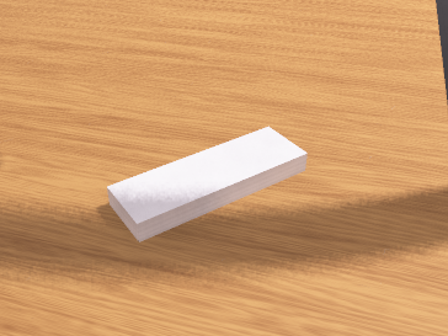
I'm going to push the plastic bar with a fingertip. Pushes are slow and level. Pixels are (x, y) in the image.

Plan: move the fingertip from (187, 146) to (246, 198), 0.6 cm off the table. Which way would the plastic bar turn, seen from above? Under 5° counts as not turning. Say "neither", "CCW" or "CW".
CW
